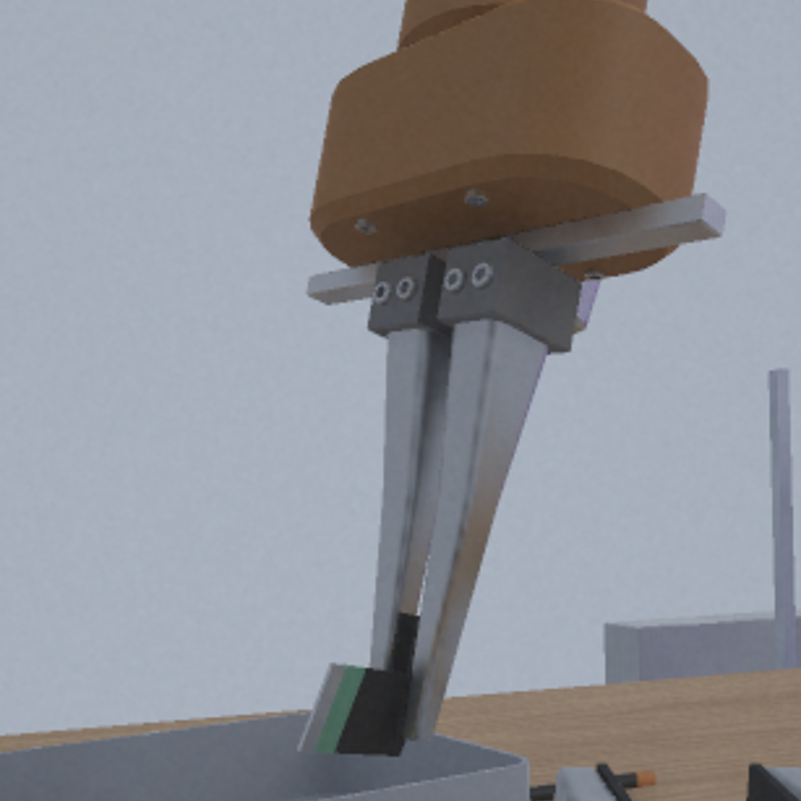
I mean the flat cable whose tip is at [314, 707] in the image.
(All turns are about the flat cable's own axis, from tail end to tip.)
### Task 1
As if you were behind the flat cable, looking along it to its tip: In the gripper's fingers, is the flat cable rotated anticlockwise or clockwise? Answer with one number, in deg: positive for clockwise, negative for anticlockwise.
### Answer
-16

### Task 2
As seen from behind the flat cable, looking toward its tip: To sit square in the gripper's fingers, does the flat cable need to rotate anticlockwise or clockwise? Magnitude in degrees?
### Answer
16 degrees clockwise

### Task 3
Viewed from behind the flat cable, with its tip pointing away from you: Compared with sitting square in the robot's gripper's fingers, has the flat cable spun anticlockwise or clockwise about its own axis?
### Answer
anticlockwise

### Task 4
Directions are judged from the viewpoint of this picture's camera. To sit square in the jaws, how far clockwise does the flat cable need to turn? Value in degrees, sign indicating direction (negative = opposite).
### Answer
-16
